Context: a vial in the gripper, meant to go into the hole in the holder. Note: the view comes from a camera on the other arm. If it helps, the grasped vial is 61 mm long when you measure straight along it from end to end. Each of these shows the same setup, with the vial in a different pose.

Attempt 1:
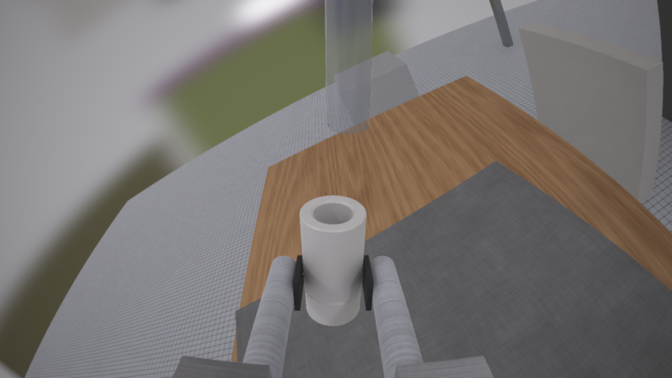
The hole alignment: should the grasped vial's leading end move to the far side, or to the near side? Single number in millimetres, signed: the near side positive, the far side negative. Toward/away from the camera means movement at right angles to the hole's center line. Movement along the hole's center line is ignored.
-4.2

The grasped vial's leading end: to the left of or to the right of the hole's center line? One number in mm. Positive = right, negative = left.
3.6
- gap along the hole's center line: 26.6 mm

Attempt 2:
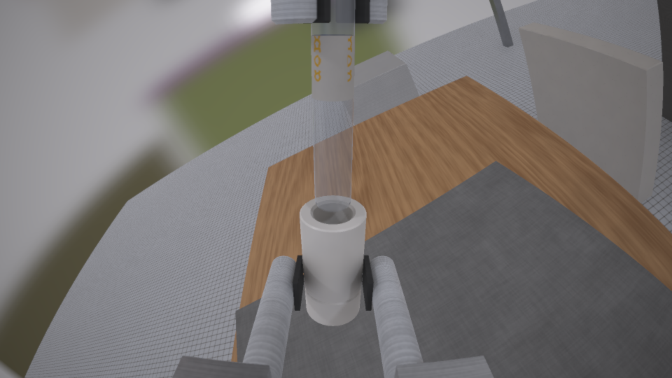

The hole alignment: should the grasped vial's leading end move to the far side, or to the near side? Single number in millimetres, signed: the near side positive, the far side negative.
0.0

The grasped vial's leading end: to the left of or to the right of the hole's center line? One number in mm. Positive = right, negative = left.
0.0
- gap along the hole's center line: 2.7 mm

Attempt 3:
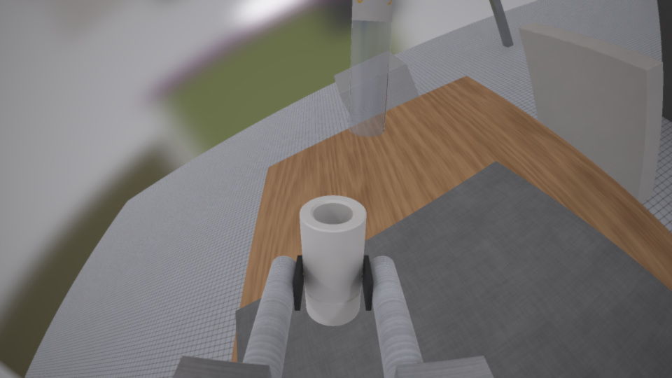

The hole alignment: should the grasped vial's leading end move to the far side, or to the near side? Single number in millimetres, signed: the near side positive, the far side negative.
8.3

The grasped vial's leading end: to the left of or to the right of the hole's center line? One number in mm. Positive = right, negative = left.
8.8
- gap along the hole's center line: 21.5 mm

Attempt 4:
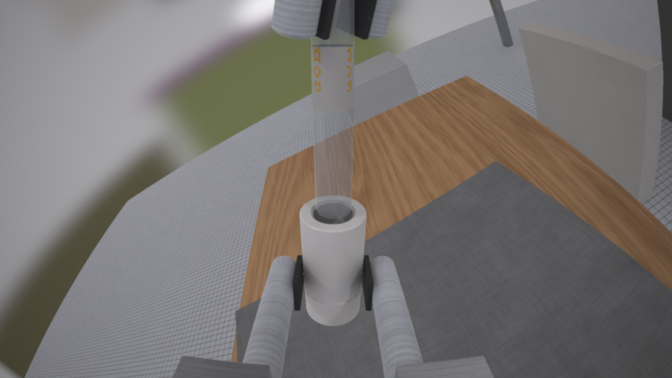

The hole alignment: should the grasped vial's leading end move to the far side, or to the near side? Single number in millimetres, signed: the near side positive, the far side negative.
0.2

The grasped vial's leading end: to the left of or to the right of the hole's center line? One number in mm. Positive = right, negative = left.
0.2
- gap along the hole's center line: 0.2 mm

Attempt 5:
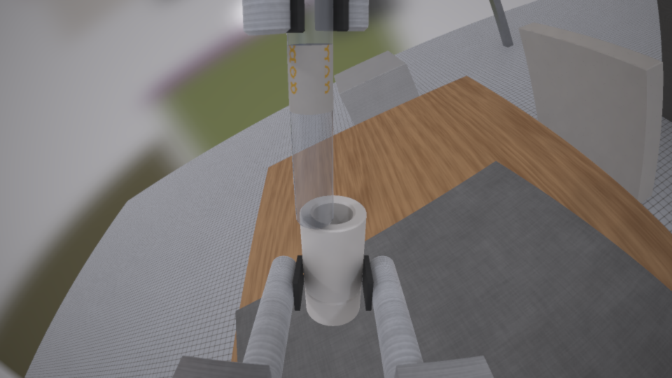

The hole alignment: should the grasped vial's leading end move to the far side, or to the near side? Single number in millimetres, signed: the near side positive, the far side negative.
-5.2

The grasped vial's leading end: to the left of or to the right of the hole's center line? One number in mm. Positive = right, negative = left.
-5.1
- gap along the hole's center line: 0.8 mm
